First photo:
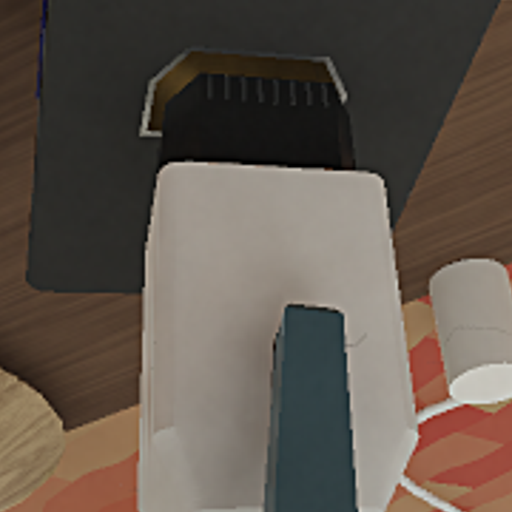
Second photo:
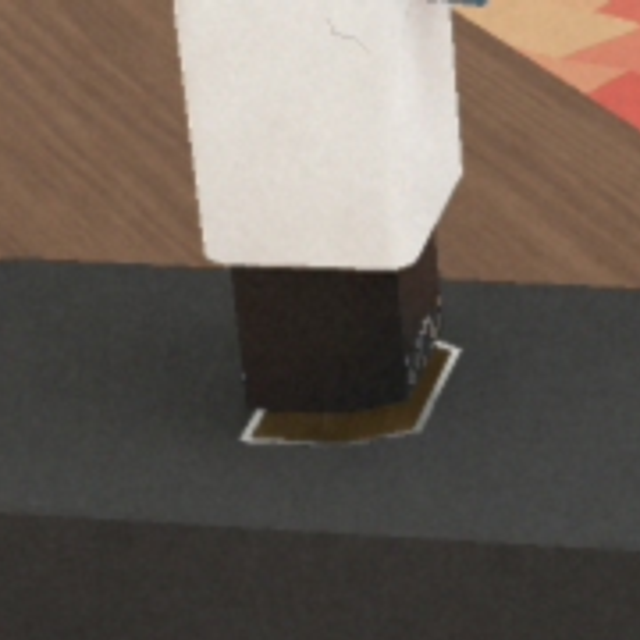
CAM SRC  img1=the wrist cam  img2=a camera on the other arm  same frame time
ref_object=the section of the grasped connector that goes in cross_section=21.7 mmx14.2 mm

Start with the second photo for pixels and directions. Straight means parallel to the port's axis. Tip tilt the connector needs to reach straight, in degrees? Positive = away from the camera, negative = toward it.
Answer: +2°
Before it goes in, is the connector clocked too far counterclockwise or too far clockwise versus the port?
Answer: counterclockwise
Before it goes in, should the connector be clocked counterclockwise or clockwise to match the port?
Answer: clockwise
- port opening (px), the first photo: (248, 97)
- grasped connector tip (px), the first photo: (257, 116)
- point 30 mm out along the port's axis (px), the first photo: (266, 319)
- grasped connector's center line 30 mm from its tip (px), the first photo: (268, 343)
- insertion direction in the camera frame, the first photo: [-0.13, -0.74, 0.66]
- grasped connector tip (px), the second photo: (351, 363)
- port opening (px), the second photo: (357, 385)
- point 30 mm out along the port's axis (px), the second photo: (323, 78)
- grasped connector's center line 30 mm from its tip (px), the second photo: (320, 47)
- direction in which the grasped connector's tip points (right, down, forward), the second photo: [0.02, 0.81, 0.59]
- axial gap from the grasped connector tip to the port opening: 2.8 mm
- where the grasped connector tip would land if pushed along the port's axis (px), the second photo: (354, 390)
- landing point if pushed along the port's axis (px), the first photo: (255, 98)
